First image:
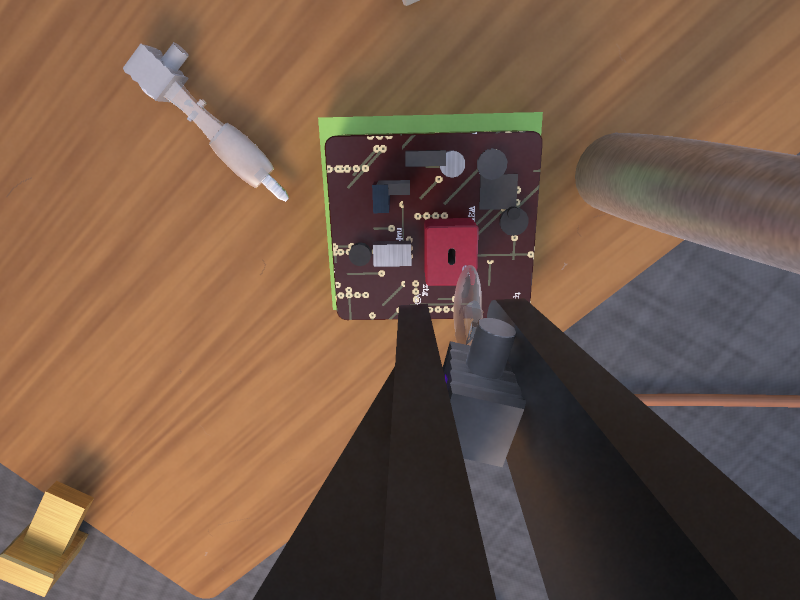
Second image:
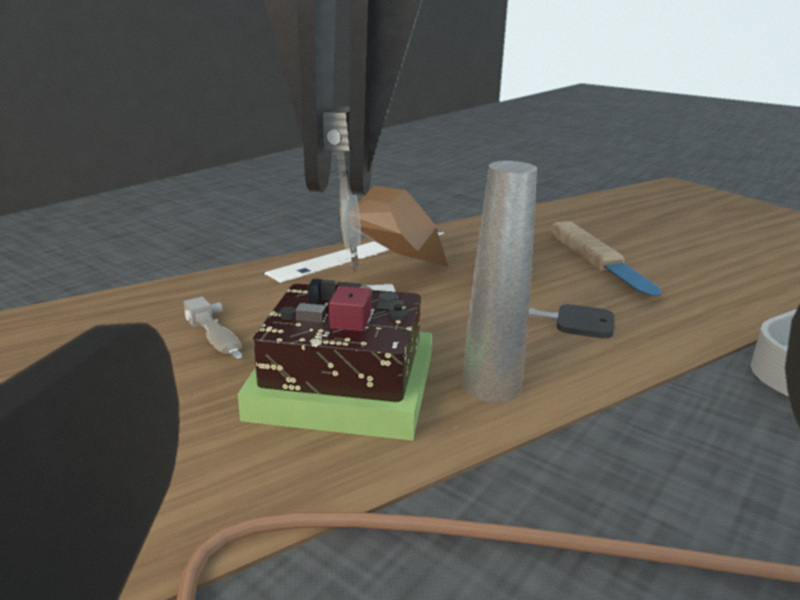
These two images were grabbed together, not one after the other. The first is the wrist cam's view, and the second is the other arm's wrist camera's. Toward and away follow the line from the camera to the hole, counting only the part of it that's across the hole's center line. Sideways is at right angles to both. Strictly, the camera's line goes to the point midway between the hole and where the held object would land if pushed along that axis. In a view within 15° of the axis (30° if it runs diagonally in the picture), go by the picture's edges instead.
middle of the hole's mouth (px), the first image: (451, 256)
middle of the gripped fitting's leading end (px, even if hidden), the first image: (464, 269)
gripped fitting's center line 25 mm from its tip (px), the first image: (467, 313)
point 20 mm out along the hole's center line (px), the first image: (459, 280)
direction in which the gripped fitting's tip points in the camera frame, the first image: [0.09, -0.39, 0.91]
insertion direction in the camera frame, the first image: [0.02, -0.35, 0.94]
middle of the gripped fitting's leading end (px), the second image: (355, 270)
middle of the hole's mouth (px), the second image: (350, 295)
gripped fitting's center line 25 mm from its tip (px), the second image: (349, 207)
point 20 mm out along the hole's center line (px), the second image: (350, 246)
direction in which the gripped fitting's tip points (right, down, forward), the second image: [0.06, 0.88, 0.47]
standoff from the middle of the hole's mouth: 0.011 m
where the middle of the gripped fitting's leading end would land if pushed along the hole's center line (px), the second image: (355, 296)
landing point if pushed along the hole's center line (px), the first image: (459, 258)

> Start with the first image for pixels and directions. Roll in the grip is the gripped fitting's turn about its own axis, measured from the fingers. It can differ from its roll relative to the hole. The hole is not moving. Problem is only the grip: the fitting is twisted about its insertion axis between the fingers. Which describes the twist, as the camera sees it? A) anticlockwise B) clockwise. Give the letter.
B

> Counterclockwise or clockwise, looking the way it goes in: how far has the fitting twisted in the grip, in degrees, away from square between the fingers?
clockwise, 15 degrees

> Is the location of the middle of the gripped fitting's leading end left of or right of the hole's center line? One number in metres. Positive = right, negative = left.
0.002

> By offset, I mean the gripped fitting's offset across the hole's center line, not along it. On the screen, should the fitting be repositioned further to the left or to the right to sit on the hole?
It should be repositioned further to the left.

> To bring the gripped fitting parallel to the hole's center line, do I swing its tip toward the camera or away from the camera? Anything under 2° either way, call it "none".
none

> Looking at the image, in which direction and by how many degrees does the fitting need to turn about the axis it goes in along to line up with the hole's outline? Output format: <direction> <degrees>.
counterclockwise 13

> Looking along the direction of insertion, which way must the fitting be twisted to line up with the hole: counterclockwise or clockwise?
counterclockwise

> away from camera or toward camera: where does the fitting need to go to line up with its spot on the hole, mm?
toward camera, 1 mm

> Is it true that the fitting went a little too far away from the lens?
Yes

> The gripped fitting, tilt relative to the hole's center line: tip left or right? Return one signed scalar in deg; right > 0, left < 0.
5

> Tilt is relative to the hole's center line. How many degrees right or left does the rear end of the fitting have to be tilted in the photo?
5° right.
